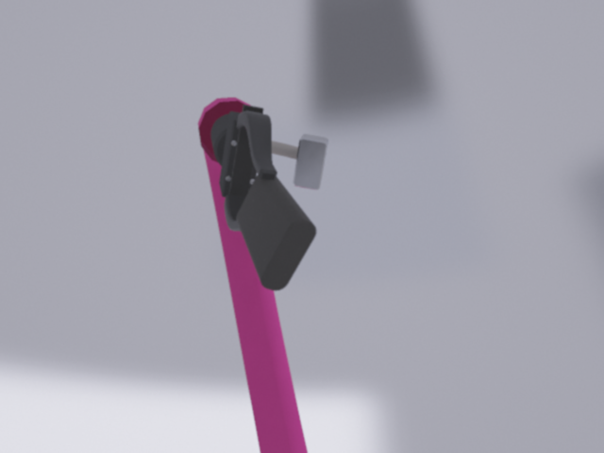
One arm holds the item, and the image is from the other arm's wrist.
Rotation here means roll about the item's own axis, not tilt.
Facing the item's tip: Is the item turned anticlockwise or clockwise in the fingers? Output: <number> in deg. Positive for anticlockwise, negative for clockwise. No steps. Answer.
-17
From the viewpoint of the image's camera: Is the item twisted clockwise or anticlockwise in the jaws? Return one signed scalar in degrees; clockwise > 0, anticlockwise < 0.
17
